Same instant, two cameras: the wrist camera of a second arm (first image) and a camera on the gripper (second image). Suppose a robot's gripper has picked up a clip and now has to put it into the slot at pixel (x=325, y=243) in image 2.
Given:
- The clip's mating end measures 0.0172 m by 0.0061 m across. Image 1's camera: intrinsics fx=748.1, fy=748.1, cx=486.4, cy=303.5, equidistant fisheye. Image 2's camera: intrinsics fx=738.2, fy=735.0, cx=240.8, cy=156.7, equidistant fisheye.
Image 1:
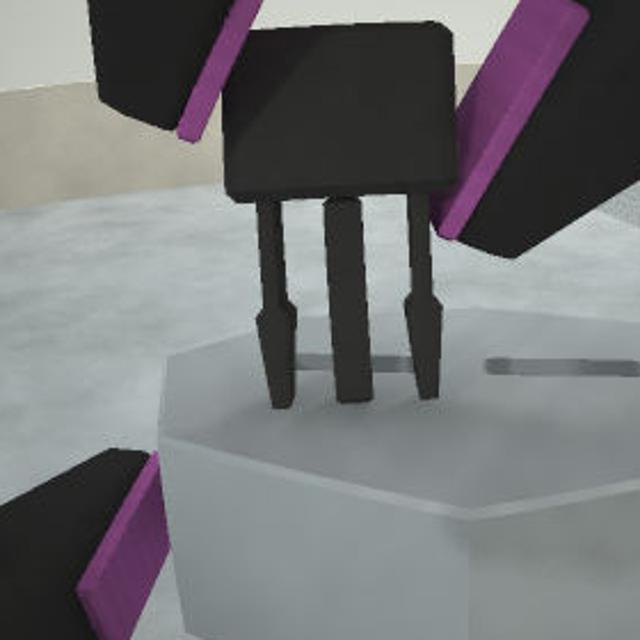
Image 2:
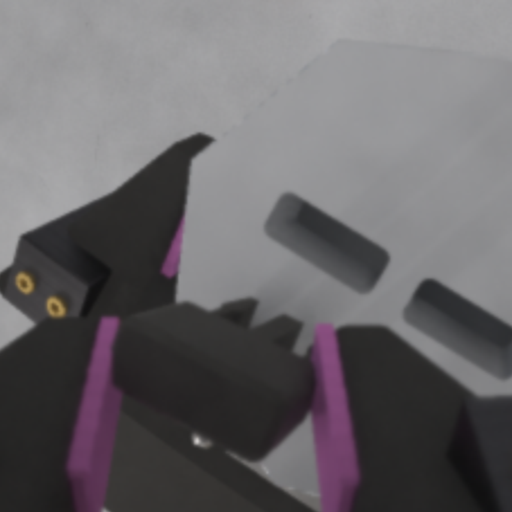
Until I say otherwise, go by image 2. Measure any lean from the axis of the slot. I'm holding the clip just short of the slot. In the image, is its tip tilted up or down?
Down
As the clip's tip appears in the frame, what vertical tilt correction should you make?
Tip tilted up
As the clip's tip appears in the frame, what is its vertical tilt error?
Tip tilted down
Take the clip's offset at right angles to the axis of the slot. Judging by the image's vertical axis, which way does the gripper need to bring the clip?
Up
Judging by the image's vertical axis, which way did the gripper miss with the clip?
Down
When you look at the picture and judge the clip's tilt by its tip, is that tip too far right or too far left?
The tip is too far right.
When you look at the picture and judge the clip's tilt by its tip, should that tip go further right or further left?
The tip should go further left.
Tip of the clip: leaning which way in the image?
Right
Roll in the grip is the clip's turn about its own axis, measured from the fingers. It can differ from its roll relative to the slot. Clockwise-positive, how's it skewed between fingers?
+20°
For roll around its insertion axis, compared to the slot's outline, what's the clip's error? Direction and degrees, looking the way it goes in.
Counterclockwise 9°
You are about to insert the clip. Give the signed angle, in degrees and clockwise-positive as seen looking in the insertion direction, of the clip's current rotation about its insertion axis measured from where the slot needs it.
-9°
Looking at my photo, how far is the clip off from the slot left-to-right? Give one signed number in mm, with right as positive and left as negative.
-5 mm
